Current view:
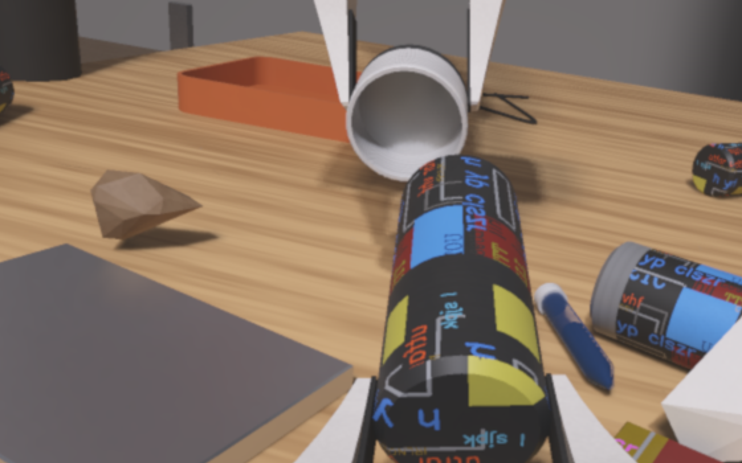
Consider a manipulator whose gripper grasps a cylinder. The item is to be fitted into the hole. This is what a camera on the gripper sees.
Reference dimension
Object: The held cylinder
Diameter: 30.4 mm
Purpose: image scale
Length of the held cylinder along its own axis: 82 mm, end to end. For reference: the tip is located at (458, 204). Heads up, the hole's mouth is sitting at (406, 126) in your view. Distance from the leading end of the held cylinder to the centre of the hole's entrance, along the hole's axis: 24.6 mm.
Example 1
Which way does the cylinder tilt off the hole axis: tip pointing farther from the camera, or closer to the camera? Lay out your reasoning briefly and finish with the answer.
Tip at (458, 204)
50 mm back along its center line: (460, 318)
If it were straight, that would be at (456, 311)
The difference has a component of 6.8 px farther from the camera
At about 4.04 px/mm, that's 6.8 / 4.04 = 1.7 mm
Its back end leans asin(1.7 / 50) = 2° that way, so its tip points closer to the camera
Answer: closer
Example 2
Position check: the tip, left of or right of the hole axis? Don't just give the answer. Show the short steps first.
Tip at (458, 204), hole at (406, 126)
Gap along the axis ≈ 24.6 mm
Pushed straight in, it lands at (459, 167)
Its miss has a component of 57.0 px right
Scale that way ≈ 3.49 px/mm
Offset = 57.0 / 3.49 = 16.3 mm
Answer: right
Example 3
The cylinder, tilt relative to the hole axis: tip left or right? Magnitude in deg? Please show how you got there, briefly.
Tip at (458, 204)
50 mm back along its center line: (460, 318)
If it were straight, that would be at (456, 311)
The difference has a component of 5.0 px right
At about 4.87 px/mm, that's 5.0 / 4.87 = 1.0 mm
Its back end leans asin(1.0 / 50) = 1° that way, so its tip points left
Answer: 1° left
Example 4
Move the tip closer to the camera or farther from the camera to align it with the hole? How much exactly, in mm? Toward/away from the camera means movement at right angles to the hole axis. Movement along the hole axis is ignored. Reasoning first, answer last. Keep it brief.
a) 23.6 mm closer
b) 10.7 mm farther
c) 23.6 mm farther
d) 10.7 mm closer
Tip at (458, 204), hole at (406, 126)
Gap along the axis ≈ 24.6 mm
Pushed straight in, it lands at (459, 167)
Its miss has a component of 35.1 px farther from the camera
Scale that way ≈ 3.29 px/mm
Offset = 35.1 / 3.29 = 10.7 mm
Answer: d
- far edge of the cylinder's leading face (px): (453, 247)
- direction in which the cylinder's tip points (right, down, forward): [-0.02, -0.55, 0.83]
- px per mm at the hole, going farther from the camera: 3.4
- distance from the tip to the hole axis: 19.5 mm
